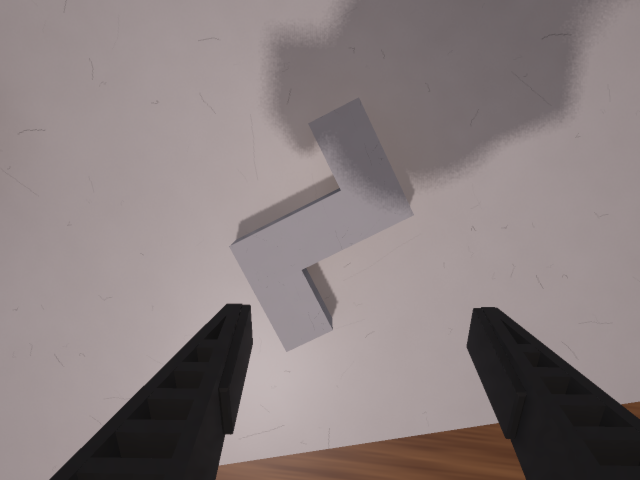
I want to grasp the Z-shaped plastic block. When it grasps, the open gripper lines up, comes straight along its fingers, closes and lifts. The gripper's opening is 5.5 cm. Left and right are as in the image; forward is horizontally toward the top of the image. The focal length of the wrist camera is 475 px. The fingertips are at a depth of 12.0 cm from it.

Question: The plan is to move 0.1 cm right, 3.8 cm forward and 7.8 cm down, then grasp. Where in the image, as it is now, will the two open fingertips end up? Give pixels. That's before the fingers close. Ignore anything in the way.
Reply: [282, 164] and [419, 166]

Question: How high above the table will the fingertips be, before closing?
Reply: 1.0 cm

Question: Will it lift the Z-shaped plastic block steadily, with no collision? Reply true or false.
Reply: true
